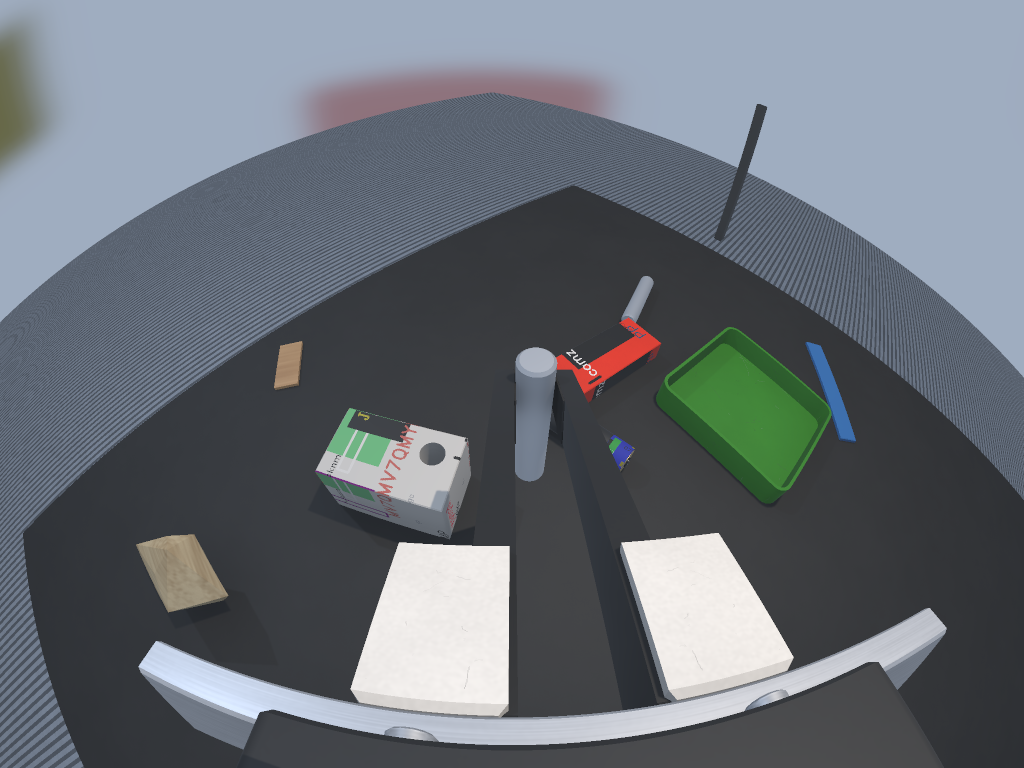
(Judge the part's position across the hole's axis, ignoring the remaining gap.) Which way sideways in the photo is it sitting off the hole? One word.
right
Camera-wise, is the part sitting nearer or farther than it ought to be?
nearer
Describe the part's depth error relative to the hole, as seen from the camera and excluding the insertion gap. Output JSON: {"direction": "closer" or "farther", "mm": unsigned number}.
{"direction": "closer", "mm": 22.5}
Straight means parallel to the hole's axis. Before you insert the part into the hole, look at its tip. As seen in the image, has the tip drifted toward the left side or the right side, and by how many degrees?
The right side, 2.5 degrees
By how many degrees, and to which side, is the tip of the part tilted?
2.5° to the right
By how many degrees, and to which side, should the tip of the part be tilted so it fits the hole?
2.5° to the left
